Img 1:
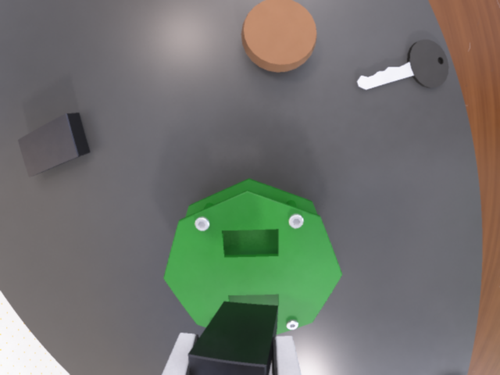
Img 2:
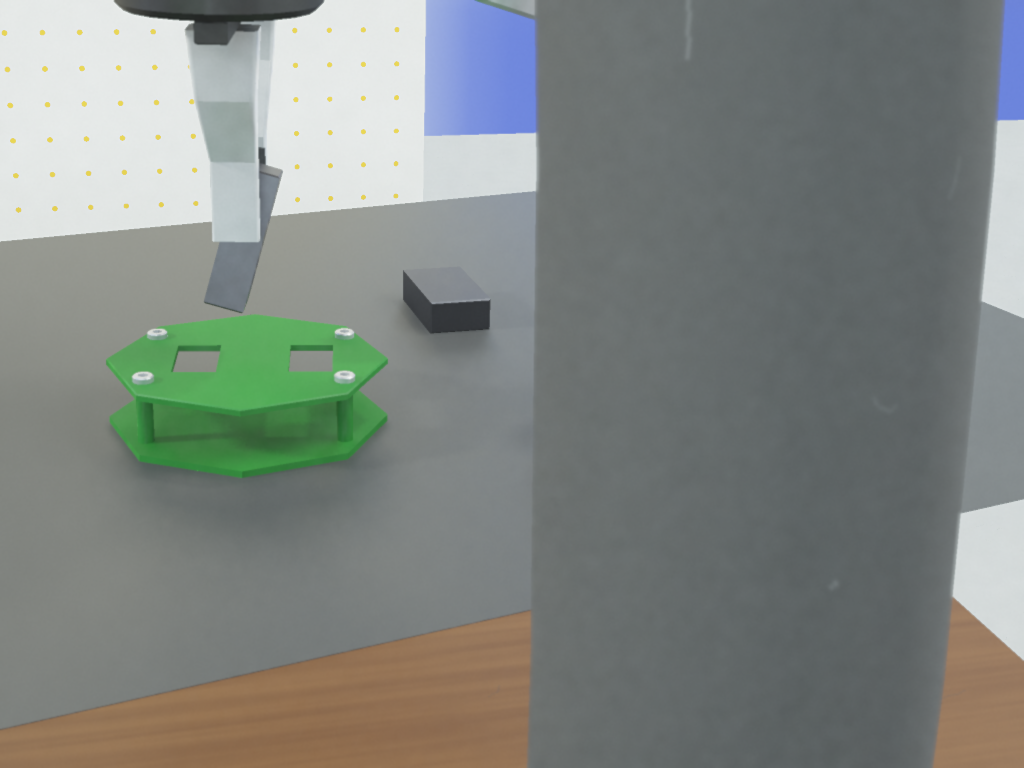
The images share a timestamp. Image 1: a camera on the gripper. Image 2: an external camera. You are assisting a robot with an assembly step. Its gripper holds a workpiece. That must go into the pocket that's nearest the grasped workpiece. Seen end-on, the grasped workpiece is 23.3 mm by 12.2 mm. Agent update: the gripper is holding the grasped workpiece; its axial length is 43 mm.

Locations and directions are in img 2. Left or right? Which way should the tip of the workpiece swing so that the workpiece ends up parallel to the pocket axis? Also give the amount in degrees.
Right, 16 degrees

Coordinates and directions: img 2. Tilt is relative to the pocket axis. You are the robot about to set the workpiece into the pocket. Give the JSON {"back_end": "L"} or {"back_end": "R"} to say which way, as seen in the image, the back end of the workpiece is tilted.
{"back_end": "R"}

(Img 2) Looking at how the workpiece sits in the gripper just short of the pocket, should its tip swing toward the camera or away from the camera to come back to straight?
Its tip should swing 6° away from the camera.
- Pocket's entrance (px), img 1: [253, 305]
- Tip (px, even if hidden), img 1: [250, 315]
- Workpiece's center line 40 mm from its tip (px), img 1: [228, 370]
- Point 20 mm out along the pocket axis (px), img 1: [252, 333]
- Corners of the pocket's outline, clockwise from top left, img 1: [228, 295], [278, 294], [278, 314], [230, 315]
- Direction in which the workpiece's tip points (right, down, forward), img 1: [0.17, -0.01, 0.99]
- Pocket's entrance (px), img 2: [196, 358]
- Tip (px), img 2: [226, 301]
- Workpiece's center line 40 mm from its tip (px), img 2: [259, 177]
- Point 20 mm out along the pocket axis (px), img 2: [194, 297]
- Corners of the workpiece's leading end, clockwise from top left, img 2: [211, 290], [246, 300], [241, 313], [205, 303]
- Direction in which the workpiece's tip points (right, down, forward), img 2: [-0.29, 0.94, 0.19]
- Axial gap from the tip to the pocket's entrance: 18.4 mm
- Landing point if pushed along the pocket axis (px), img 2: [227, 357]
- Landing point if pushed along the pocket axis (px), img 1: [251, 290]

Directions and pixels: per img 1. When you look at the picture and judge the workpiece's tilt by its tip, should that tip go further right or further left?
The tip should go further left.

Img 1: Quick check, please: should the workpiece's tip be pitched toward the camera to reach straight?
Yes
